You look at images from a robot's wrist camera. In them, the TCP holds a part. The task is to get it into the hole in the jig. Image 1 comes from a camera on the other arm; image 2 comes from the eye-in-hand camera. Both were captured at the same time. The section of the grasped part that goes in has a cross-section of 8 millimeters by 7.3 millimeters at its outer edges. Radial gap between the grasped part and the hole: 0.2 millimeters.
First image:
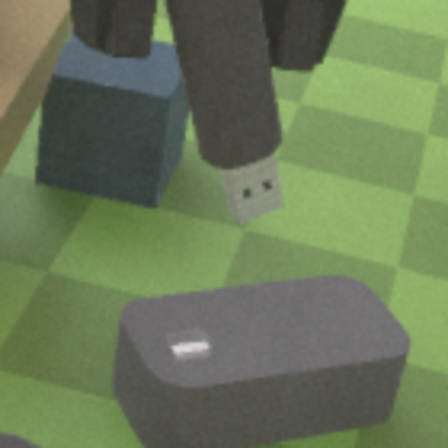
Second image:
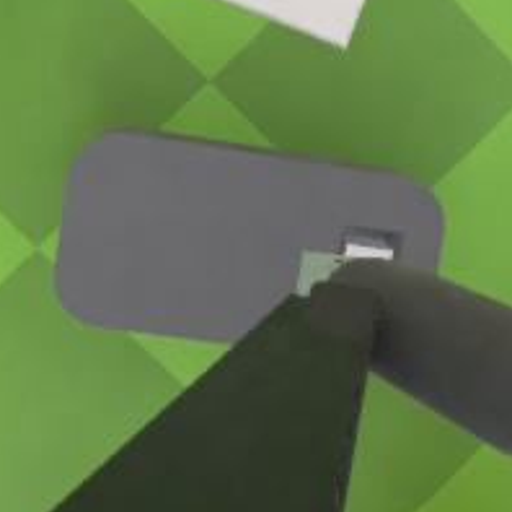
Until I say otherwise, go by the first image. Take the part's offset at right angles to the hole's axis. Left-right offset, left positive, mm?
-6.3 mm
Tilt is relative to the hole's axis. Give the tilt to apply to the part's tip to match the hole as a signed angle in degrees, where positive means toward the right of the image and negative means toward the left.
-17°
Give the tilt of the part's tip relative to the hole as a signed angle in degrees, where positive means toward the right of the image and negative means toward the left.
+17°
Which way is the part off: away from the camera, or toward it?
away
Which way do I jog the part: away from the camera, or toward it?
toward
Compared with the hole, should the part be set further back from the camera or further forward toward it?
Further forward
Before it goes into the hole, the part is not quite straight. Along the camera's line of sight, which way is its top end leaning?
Toward the camera
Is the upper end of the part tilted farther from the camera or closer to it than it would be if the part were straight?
closer
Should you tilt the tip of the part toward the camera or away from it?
toward
